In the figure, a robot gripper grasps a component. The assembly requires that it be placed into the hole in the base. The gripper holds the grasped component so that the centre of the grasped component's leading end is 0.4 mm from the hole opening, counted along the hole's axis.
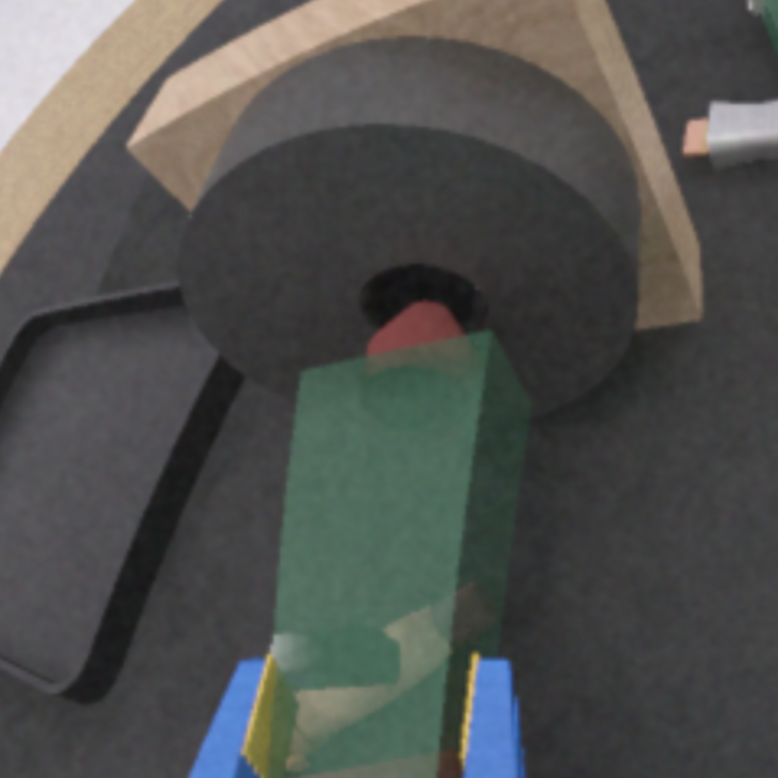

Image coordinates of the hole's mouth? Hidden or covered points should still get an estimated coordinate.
(422, 308)
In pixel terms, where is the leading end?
(428, 316)
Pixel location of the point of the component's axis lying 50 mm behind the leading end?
(391, 591)
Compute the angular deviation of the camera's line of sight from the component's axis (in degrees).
50 degrees
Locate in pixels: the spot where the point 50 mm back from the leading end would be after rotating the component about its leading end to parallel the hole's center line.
(384, 593)
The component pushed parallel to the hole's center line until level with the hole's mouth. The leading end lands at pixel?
(428, 314)
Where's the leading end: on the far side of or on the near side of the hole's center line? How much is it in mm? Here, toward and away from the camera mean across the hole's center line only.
far side, 1.5 mm
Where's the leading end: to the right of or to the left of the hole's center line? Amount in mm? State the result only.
right, 1.2 mm
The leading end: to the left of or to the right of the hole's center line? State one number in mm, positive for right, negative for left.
+1.2
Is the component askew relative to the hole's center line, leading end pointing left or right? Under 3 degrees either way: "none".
none
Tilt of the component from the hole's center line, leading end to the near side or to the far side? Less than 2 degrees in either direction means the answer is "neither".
neither
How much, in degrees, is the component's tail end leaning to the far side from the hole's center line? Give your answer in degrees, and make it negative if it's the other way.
-1
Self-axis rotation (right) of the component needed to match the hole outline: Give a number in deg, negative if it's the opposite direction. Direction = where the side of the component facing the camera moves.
-6
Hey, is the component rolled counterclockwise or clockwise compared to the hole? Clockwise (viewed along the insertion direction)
clockwise
